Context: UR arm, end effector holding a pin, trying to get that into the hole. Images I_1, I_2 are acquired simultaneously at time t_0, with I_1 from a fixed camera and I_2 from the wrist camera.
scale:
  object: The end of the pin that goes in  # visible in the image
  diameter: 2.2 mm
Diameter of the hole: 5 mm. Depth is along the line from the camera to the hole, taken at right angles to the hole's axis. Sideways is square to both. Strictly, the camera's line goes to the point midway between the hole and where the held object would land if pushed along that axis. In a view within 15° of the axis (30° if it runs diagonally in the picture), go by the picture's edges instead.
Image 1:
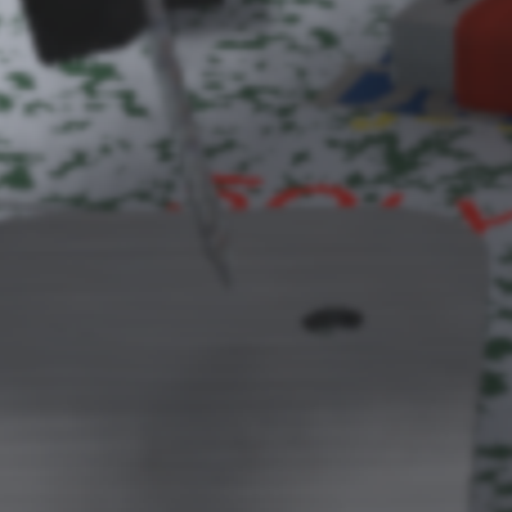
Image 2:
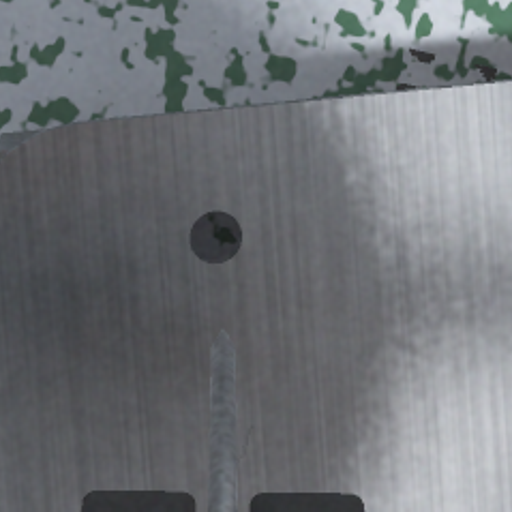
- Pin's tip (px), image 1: [230, 289]
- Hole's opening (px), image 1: [332, 320]
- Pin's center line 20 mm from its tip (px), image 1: [159, 41]
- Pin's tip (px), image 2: [223, 330]
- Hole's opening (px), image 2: [215, 237]
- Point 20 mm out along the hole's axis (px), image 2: [259, 301]
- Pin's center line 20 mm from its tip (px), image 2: [222, 478]
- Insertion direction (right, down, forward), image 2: [-0.15, -0.03, 0.99]
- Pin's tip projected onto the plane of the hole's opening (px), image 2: [218, 321]
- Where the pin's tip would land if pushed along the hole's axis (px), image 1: [232, 320]
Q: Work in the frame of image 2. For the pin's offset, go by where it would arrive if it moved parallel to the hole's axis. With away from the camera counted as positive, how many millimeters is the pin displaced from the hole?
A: 7 mm
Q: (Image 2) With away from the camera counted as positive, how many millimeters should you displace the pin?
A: -7 mm
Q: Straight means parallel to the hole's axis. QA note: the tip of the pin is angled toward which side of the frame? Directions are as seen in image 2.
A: Right
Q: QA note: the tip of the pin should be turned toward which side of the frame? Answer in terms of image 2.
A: Left
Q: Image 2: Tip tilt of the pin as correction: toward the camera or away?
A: As correction, the tip should be tilted 7.1° away from the camera.
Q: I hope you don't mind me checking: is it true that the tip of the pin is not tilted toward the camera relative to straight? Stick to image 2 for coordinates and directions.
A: No
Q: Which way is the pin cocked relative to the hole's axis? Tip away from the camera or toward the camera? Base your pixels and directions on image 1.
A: Toward
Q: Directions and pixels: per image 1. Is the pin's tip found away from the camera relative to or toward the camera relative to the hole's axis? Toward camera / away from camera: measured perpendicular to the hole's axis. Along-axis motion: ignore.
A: Away
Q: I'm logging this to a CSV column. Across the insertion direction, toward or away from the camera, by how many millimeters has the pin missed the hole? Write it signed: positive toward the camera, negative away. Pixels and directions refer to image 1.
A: -1
